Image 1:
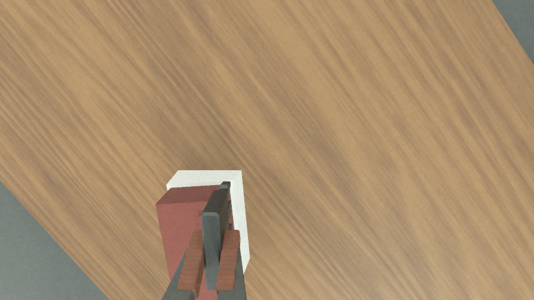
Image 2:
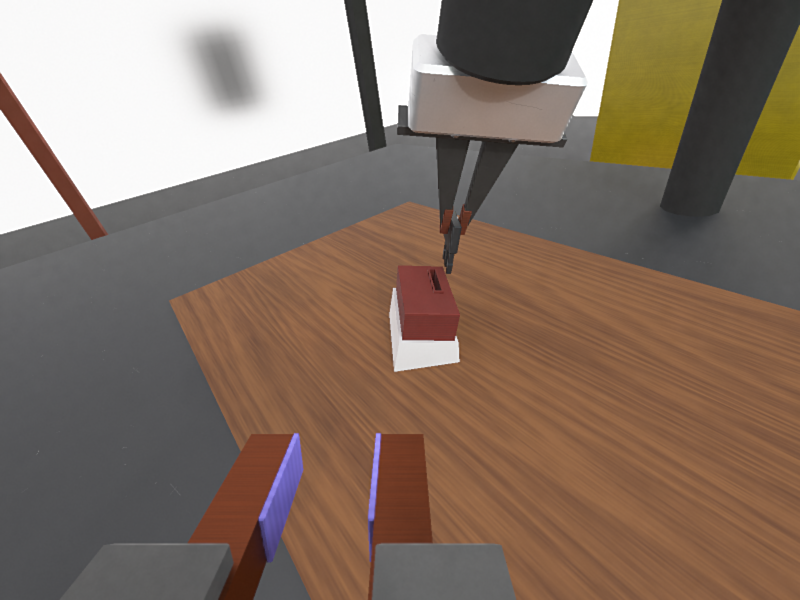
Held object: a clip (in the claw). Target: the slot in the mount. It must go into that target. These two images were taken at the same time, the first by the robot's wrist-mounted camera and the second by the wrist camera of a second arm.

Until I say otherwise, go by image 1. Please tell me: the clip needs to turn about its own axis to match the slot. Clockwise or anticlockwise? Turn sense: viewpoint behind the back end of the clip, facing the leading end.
Anticlockwise

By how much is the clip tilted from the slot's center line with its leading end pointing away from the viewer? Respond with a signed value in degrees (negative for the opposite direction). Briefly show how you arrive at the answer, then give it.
Leading end at (227, 205)
30 mm back along its center line: (217, 235)
If it were straight, that would be at (217, 235)
The difference has a component of 0.0 px toward the viewer
At about 1.9 px/mm, that's 0.0 / 1.9 = 0.0 mm
Its back end leans asin(0.0 / 30) = 0° that way
Final answer: 0

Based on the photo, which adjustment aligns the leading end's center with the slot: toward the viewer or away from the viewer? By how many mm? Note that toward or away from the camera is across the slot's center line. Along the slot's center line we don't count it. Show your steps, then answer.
Image 1: leading end at (227, 205), slot at (208, 243)
Image 2: leading end at (446, 265), slot at (435, 279)
Let g be the gap along the axis, d the offset away from image 1's camera, and s the offset to the right in image 1
s ≈ 3.1 mm
In image 1 it looks -22.5 mm out along the axis: 0.59 g + 0.8 d - 0.01 s = -22.5
In image 2 it looks 13.6 mm out along the axis: 0.87 g - 0.49 d - 0.09 s = 13.6
Solving: g = 0.1 mm, d = -28.2 mm
Final answer: Away, 28.2 mm

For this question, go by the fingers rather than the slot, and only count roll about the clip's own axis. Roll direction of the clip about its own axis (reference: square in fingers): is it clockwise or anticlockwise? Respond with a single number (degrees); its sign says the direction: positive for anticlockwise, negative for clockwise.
0

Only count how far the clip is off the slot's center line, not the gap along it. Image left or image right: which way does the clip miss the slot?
Image right
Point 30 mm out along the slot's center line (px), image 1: (195, 280)
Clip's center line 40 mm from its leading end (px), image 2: (453, 222)
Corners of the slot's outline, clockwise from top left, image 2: (429, 269), (435, 269), (441, 290), (435, 290)
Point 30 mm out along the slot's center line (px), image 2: (440, 246)
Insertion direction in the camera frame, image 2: [-0.07, 0.82, 0.57]
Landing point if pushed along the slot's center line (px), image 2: (446, 265)
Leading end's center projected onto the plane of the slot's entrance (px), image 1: (227, 205)

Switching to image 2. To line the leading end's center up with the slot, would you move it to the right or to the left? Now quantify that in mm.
Left, 7.7 mm

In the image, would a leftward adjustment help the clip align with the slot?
Yes
